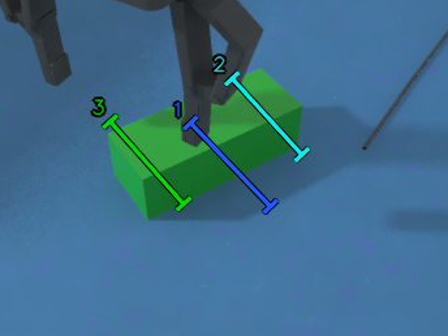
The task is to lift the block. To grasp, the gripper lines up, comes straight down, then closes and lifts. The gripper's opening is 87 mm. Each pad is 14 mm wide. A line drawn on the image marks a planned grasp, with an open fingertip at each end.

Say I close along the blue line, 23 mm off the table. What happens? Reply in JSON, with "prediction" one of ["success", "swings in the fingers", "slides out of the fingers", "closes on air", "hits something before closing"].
{"prediction": "hits something before closing"}
